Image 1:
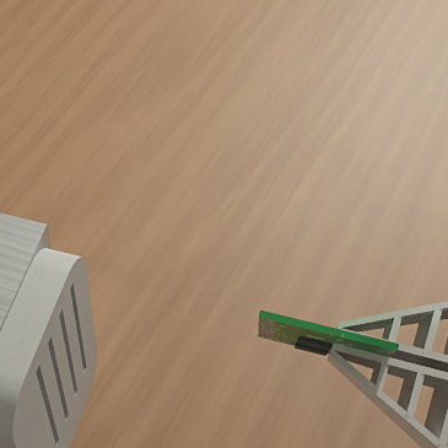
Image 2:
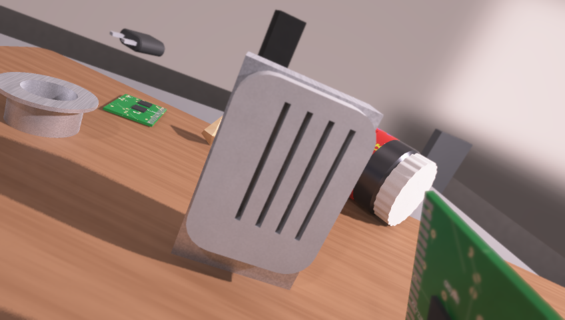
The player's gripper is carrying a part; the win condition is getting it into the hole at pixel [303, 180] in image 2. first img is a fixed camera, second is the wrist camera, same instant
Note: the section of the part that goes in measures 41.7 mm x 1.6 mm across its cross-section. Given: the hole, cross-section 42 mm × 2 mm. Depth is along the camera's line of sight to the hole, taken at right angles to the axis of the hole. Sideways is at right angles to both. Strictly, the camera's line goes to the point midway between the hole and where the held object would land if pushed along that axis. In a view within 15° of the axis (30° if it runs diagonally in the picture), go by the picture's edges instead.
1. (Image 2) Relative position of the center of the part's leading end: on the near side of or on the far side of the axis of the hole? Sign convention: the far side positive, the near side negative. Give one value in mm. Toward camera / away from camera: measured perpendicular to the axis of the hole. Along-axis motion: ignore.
+10.9

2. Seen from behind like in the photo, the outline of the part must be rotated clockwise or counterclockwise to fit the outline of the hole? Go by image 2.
clockwise

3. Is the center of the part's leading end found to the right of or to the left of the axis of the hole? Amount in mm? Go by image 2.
16.1 mm right

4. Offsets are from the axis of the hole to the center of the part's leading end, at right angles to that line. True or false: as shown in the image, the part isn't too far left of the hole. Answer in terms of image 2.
True

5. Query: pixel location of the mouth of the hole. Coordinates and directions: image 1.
x=69, y=356

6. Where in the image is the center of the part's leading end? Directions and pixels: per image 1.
x=258, y=324

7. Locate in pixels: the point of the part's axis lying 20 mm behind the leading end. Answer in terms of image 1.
x=340, y=344

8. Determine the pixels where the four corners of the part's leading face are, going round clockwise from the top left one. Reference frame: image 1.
x=260, y=309, x=259, y=330, x=257, y=336, x=258, y=316

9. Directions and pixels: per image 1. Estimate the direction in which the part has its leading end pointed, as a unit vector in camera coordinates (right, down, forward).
[-0.97, -0.24, 0.11]

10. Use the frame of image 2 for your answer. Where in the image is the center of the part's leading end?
x=414, y=280

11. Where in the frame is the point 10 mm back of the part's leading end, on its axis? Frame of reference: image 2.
x=436, y=318

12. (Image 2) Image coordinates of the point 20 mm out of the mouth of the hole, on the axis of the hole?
x=310, y=212

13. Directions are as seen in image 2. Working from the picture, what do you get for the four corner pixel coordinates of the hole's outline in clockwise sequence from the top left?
x=329, y=120, x=335, y=122, x=279, y=234, x=274, y=232

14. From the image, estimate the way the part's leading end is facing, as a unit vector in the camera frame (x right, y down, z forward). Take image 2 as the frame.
[-0.05, -0.36, 0.93]

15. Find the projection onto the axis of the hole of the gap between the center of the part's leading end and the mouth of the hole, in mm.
42.3

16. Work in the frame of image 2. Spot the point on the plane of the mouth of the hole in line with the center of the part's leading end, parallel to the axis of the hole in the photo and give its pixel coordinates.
x=361, y=189

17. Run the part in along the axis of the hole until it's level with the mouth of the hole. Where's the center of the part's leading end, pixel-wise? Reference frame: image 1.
x=93, y=283

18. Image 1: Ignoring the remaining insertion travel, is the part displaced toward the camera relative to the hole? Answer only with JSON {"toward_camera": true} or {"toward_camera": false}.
{"toward_camera": false}
